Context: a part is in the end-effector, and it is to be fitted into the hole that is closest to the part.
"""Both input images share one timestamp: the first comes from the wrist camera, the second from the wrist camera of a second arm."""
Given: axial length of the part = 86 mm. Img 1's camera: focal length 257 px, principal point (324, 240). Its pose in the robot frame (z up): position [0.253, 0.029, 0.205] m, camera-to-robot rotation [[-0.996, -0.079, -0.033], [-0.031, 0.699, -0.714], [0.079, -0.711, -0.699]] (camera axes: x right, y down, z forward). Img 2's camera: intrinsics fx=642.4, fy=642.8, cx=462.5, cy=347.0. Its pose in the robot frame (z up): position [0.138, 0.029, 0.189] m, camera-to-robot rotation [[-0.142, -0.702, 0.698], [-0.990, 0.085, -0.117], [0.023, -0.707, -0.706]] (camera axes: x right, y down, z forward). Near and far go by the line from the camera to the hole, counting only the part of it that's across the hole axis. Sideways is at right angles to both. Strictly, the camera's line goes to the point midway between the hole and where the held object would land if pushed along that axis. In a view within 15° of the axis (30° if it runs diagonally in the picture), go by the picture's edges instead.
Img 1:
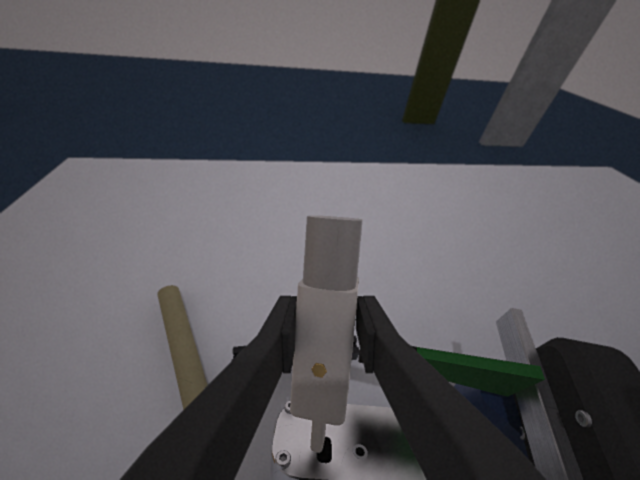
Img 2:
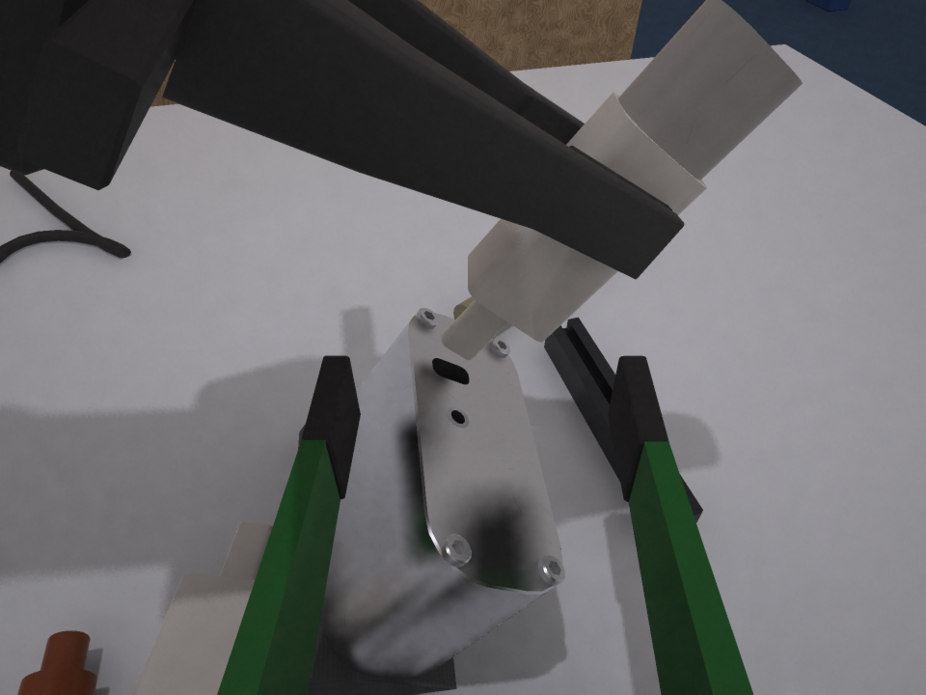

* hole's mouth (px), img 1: (324, 449)
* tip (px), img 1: (317, 441)
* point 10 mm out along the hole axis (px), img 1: (326, 428)
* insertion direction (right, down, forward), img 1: [-0.09, 0.97, 0.20]
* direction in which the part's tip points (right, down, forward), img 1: [-0.07, 0.99, 0.13]
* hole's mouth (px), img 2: (451, 371)
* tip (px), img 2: (456, 347)
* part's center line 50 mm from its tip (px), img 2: (606, 193)
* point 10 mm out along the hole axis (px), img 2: (474, 344)
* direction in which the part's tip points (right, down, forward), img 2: [-0.61, 0.62, 0.49]
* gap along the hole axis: 5.0 mm
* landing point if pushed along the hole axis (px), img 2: (445, 360)
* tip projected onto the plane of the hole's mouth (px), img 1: (316, 451)
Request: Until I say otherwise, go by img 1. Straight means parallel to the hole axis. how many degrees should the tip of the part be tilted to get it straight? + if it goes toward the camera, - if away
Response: -4°
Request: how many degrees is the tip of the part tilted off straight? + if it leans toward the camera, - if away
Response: +4°
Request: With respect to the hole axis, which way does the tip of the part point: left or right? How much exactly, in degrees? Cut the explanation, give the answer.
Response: right, 2°
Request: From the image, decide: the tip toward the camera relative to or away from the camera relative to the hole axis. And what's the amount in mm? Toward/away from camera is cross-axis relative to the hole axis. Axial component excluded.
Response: toward, 1.6 mm
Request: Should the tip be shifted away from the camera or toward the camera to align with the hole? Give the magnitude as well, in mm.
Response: away, 1.6 mm
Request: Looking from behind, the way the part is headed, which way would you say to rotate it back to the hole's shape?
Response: Counterclockwise.
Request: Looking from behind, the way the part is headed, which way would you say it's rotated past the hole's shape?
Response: Clockwise.
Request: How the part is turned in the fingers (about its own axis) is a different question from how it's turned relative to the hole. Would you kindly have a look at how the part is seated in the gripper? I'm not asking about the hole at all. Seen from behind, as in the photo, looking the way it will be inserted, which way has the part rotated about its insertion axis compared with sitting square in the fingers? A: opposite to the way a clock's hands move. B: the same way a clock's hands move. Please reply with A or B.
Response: B
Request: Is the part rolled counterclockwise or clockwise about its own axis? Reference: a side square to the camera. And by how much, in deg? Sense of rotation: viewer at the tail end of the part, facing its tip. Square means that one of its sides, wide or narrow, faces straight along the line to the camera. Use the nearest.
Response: clockwise, 7°
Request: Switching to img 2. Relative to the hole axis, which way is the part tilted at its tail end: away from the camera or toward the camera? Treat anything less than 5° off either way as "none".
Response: none
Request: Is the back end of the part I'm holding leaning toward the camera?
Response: No.
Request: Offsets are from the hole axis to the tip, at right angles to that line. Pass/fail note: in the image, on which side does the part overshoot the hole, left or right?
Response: Left
